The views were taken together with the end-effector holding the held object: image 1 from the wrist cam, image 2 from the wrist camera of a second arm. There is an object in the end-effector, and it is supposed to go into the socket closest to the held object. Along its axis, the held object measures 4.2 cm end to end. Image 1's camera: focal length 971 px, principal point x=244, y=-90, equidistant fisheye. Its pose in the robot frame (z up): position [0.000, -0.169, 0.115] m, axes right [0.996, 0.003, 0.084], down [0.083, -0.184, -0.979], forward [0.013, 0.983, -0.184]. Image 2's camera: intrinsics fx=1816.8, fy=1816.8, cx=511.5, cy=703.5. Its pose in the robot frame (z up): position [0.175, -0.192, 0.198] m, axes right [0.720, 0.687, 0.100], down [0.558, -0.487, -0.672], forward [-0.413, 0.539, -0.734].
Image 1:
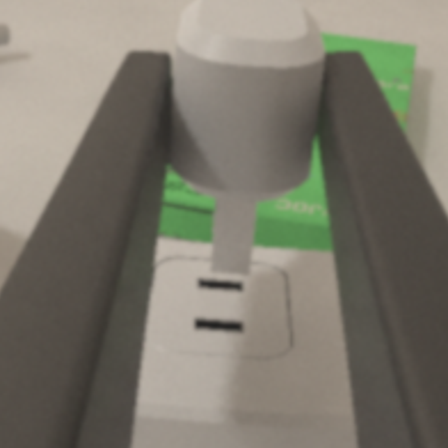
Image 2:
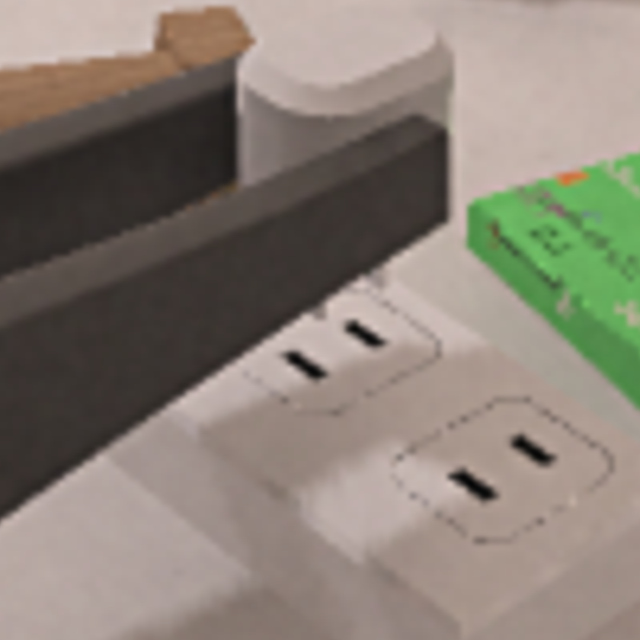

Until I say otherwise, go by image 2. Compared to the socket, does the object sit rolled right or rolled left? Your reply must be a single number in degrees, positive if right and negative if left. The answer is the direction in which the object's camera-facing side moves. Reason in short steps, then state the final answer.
Across its tip, its midline runs from x=305, y=314 to x=373, y=280
Matched to the socket, that would run from x=305, y=313 to x=373, y=280
So it's rolled about 0°
Answer: 0
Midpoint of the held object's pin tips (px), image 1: x=230, y=252
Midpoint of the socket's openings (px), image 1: x=219, y=304
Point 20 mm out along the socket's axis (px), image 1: x=228, y=203
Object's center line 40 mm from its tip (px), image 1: x=251, y=25
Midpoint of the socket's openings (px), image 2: x=334, y=349
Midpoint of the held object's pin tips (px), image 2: x=339, y=296
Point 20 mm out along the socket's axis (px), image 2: x=338, y=242
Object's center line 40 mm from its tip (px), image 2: x=348, y=55
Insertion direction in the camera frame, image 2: [-0.10, 0.67, 0.73]
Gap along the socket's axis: 10.7 mm
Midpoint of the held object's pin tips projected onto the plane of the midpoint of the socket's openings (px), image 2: x=337, y=353
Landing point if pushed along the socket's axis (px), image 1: x=225, y=305

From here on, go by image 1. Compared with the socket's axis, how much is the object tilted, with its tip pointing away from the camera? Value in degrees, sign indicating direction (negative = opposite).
0
